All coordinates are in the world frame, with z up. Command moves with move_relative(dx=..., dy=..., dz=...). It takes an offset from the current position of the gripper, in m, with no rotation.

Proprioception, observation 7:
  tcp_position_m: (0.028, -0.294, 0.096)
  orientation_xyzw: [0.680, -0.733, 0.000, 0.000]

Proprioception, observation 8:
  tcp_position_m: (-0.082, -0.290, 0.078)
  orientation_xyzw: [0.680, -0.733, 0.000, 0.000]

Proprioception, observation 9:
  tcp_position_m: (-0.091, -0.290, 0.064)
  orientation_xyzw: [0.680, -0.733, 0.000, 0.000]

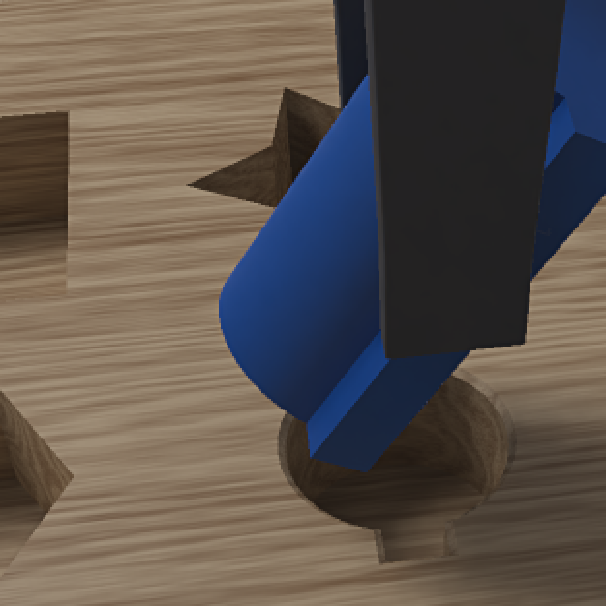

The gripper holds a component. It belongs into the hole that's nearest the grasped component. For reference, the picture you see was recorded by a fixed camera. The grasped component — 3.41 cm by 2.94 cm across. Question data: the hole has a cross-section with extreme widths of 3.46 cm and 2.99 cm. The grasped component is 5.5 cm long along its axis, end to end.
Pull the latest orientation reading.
[0.680, -0.733, 0.000, 0.000]

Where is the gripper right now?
(-0.091, -0.290, 0.064)

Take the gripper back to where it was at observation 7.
move_relative(dx=0.119, dy=-0.004, dz=0.032)

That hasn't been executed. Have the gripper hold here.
move_relative(dx=0.000, dy=0.000, dz=0.000)
